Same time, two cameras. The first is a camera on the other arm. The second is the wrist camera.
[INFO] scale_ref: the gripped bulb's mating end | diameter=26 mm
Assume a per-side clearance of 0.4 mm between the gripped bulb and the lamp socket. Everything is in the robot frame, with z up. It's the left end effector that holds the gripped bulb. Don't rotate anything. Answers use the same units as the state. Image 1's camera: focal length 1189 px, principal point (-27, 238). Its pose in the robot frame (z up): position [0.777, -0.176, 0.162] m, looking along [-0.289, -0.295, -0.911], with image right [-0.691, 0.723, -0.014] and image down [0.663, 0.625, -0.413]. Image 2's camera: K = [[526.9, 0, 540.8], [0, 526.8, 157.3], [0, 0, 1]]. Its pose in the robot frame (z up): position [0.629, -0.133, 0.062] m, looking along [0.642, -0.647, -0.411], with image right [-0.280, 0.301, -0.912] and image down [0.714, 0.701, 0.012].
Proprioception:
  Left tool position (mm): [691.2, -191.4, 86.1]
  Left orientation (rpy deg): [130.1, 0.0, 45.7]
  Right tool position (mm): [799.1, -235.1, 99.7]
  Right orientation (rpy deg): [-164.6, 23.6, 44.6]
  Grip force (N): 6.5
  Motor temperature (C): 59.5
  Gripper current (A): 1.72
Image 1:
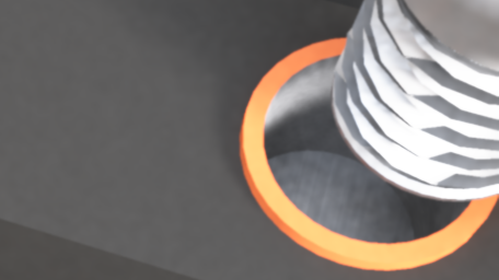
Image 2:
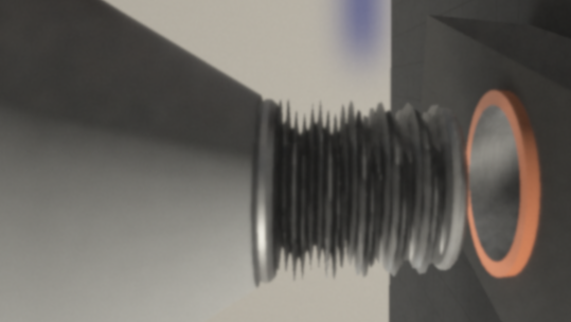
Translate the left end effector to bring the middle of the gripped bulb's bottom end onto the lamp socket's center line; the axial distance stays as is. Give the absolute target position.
[694.5, -195.1, 86.1]
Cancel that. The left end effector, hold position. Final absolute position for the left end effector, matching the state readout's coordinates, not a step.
[691.2, -191.4, 86.1]
